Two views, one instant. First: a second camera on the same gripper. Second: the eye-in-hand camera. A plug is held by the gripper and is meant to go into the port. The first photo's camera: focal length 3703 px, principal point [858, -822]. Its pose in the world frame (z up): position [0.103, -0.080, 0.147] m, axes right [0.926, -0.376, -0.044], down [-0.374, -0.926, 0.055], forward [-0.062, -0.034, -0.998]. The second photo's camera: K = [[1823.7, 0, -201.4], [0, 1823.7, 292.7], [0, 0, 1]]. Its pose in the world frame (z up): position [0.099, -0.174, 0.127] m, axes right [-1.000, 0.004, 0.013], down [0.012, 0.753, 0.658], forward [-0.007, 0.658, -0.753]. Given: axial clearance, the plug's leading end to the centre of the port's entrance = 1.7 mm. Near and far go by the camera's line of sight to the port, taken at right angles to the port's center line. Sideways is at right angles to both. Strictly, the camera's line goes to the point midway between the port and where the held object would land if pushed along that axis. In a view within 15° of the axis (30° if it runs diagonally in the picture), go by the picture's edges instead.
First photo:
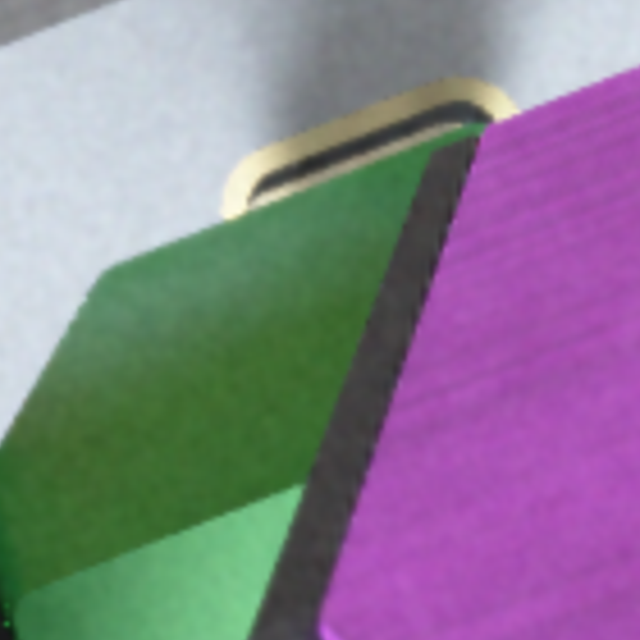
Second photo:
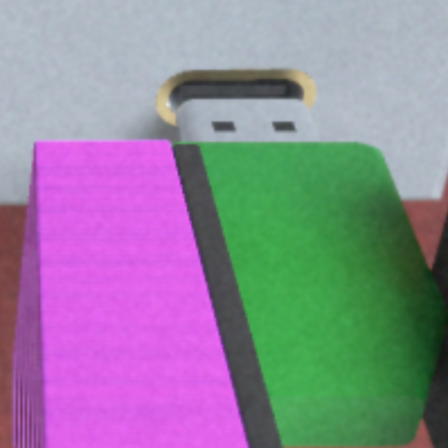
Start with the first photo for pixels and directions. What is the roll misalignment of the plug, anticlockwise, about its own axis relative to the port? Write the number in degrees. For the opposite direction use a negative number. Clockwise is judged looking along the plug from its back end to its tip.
0
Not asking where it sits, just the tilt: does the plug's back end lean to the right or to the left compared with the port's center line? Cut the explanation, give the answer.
right
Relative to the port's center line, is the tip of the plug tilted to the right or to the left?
left
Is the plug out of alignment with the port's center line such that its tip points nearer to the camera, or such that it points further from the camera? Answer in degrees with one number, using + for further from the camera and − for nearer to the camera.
0
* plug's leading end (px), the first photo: [365, 194]
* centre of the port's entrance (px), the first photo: [375, 177]
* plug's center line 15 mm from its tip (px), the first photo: [285, 386]
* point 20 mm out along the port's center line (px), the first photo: [242, 424]
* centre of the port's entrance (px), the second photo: [235, 97]
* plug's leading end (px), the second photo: [241, 113]
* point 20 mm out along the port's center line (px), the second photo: [306, 307]
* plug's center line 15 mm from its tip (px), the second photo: [288, 262]
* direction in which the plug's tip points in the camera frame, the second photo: [0.01, -0.64, 0.77]
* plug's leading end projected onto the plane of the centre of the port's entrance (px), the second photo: [235, 97]
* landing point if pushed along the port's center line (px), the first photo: [375, 176]
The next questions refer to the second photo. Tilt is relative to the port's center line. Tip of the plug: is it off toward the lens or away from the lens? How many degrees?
Away from the lens, 2°
